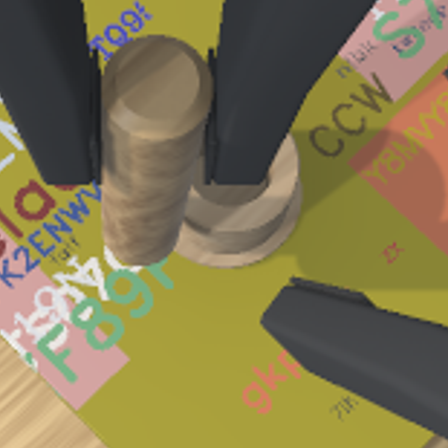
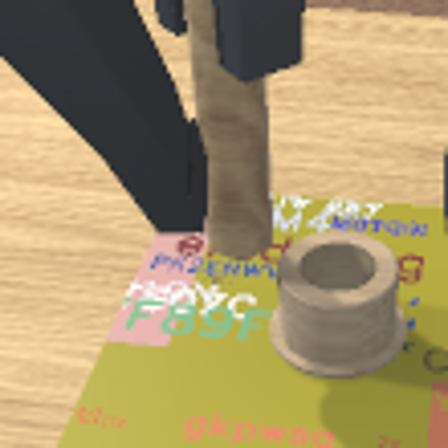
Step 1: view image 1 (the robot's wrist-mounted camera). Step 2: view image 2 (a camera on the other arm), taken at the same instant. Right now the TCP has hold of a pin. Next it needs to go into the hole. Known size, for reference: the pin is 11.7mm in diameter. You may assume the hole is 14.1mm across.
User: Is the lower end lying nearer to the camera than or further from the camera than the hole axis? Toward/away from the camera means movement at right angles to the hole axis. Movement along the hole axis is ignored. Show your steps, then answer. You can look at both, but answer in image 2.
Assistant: Image 2: lower end at (241,244), hole at (337,266)
Image 1: lower end at (140,231), hole at (230,163)
Let g be the gap along the axis, d the offset away from image 2's camera, and s the offset to the right in image 2
s ≈ -17.2 mm
In image 2 it looks 4.0 mm out along the axis: 0.78 g + 0.63 d + 0.04 s = 4.0
In image 1 it looks -11.3 mm across the axis (right is positive): -0.92 d + 0.38 s = -11.3
Solving: g = 1.8 mm, d = 5.2 mm
Answer: further
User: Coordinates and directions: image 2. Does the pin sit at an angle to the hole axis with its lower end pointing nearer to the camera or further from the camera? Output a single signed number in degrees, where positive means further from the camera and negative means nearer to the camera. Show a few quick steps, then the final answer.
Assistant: Lower end at (241,244)
30 mm back along its center line: (231,101)
If it were straight, that would be at (229,98)
The difference has a component of 3.8 px nearer to the camera
At about 3.1 px/mm, that's 3.8 / 3.1 = 1.2 mm
Its upper end leans asin(1.2 / 30) = 2° that way, so its lower end points further from the camera
Answer: 2
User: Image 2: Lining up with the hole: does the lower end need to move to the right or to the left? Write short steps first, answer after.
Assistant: Lower end at (241,244), hole at (337,266)
Gap along the axis ≈ 1.8 mm
Pushed straight in, it lands at (242,252)
Its miss has a component of 95.0 px to the left
Scale that way ≈ 5.53 px/mm
Offset = 95.0 / 5.53 = 17.2 mm
Answer: right
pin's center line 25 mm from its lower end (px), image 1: (146,181)
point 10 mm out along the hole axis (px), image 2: (337,221)
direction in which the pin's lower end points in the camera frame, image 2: [0.00, 0.74, 0.67]
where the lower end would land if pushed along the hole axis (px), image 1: (140,234)
